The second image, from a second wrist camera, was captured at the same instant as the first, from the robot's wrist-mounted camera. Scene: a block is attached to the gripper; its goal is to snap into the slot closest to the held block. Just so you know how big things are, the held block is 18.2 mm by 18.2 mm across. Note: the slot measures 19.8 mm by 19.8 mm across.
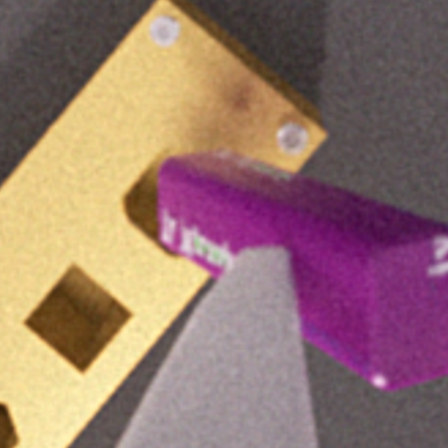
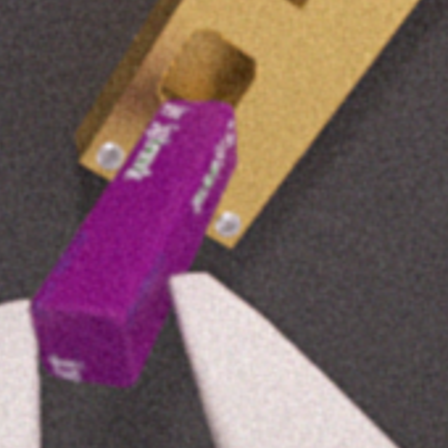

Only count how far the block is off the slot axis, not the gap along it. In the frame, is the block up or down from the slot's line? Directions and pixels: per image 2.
It's down from the line in the frame.
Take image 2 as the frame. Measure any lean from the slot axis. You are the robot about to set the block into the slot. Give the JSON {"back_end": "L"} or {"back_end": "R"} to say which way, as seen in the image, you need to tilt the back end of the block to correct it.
{"back_end": "R"}
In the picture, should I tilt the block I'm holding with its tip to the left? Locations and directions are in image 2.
Yes
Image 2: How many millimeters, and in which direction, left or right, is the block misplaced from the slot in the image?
5.4 mm, left
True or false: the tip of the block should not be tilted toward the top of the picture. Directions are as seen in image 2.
True
